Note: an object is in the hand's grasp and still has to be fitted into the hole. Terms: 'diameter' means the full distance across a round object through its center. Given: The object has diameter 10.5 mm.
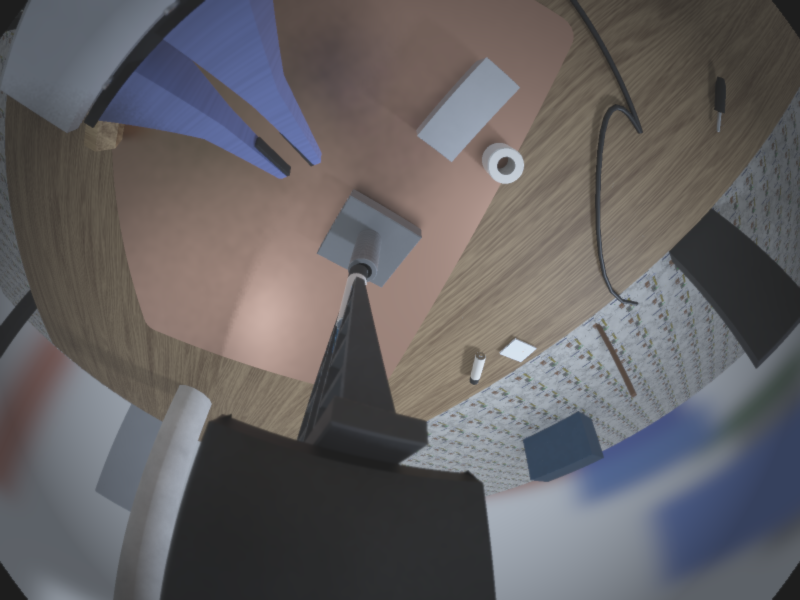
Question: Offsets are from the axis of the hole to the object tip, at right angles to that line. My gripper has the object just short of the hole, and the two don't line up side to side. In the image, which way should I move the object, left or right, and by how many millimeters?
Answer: Right, 1.8 mm
